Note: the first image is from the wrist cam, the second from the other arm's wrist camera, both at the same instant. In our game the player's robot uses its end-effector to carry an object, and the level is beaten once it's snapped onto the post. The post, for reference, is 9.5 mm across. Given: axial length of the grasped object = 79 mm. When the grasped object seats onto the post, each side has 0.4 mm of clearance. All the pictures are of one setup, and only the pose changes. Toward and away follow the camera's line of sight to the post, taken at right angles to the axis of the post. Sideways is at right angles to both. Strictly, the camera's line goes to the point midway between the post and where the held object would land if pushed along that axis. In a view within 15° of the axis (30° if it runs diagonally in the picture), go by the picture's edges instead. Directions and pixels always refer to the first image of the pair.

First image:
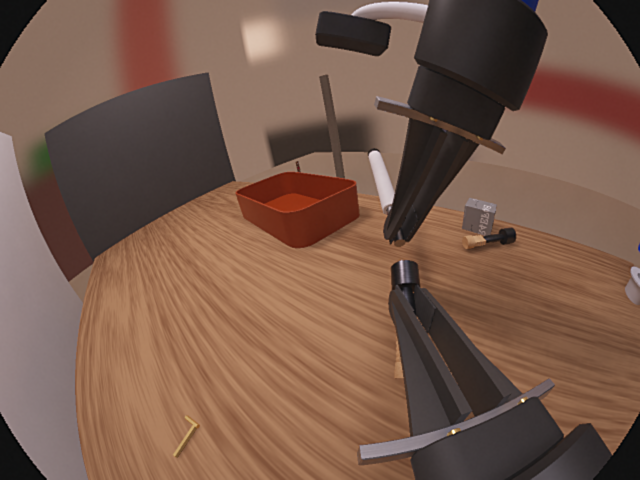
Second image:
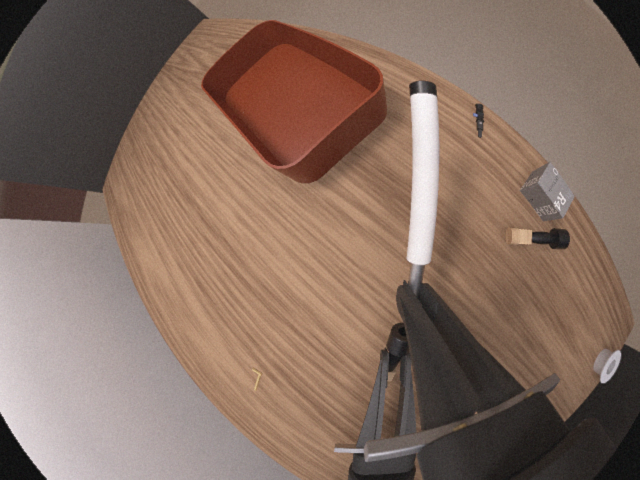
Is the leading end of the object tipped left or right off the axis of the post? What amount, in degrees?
6° right

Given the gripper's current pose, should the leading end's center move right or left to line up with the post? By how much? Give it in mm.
0.6 mm right
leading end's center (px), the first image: [404, 266]
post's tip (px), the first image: [399, 243]
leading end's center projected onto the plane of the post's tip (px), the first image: [399, 244]

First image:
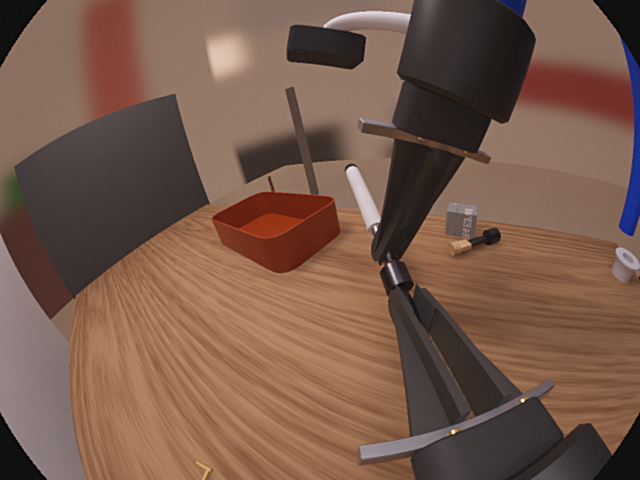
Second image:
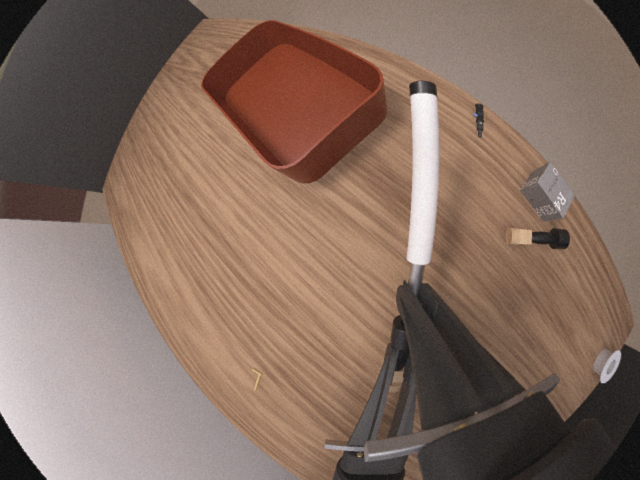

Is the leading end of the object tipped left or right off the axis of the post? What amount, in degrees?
2° left
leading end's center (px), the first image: [392, 269]
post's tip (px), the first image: [389, 263]
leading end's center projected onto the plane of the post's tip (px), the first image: [389, 261]
